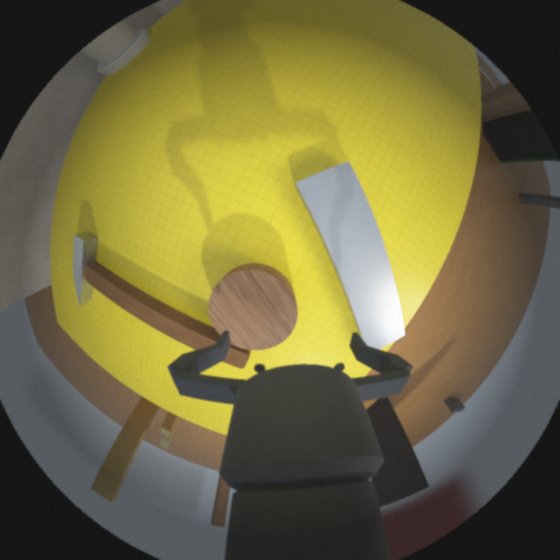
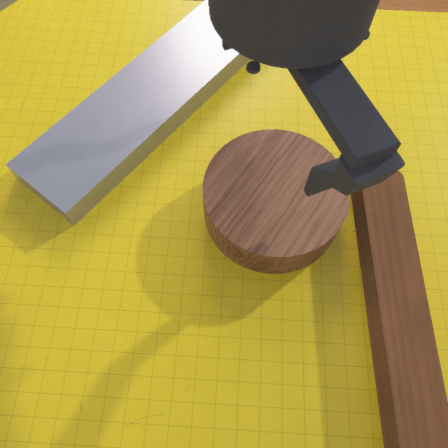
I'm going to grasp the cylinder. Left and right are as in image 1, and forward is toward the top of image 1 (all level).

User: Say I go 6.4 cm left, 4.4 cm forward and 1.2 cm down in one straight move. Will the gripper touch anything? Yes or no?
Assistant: No
